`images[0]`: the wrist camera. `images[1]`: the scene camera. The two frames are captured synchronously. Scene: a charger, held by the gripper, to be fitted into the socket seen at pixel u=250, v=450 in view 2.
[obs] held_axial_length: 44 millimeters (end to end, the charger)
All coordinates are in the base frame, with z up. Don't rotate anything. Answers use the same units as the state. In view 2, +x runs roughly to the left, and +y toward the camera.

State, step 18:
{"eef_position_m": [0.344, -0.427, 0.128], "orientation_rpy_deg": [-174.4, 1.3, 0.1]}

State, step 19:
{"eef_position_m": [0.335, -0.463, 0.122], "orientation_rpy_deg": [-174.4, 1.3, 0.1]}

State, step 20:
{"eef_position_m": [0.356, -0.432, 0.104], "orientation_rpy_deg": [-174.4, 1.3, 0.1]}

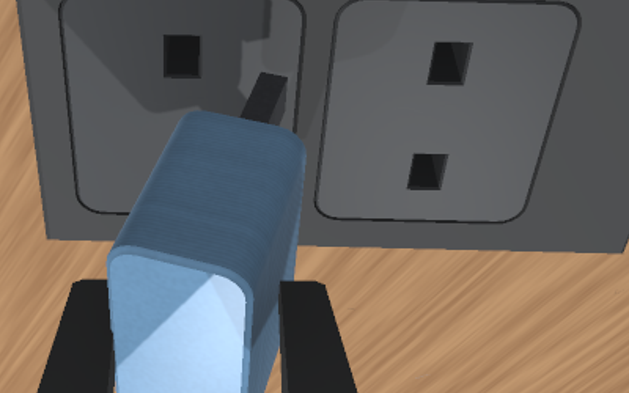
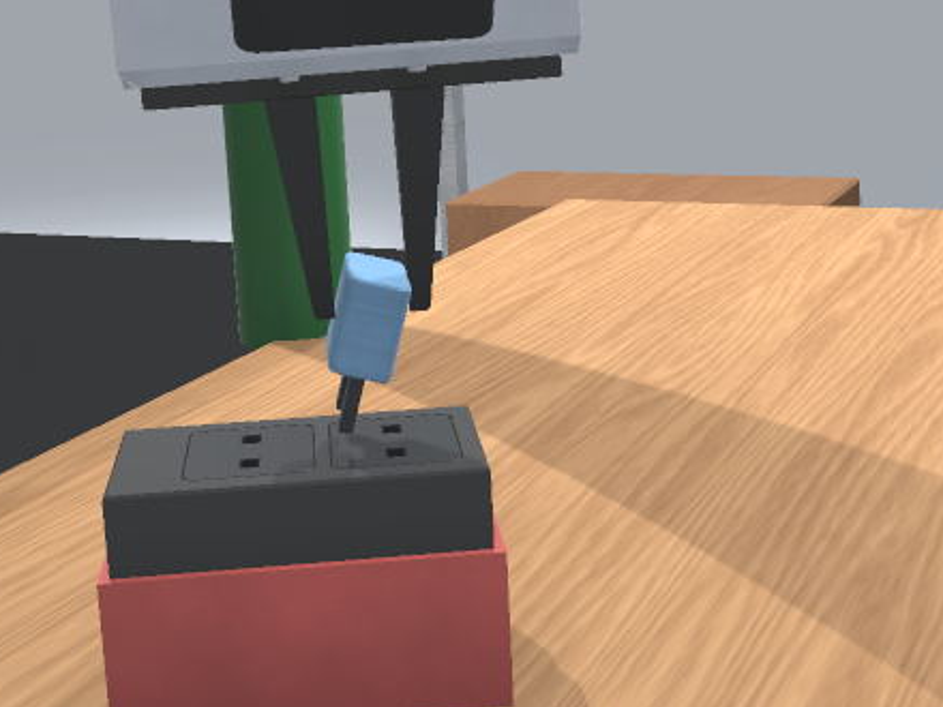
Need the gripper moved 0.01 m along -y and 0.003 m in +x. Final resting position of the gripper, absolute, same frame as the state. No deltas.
[0.359, -0.442, 0.104]
